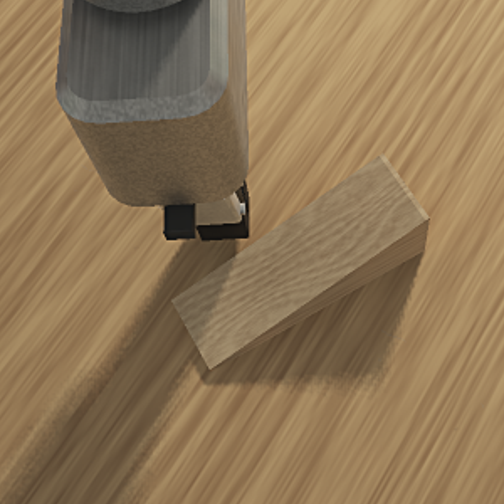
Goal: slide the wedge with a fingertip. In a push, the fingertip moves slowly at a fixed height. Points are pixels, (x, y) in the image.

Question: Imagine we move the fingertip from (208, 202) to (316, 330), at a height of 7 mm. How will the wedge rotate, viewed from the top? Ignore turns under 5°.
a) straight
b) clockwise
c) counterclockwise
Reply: c
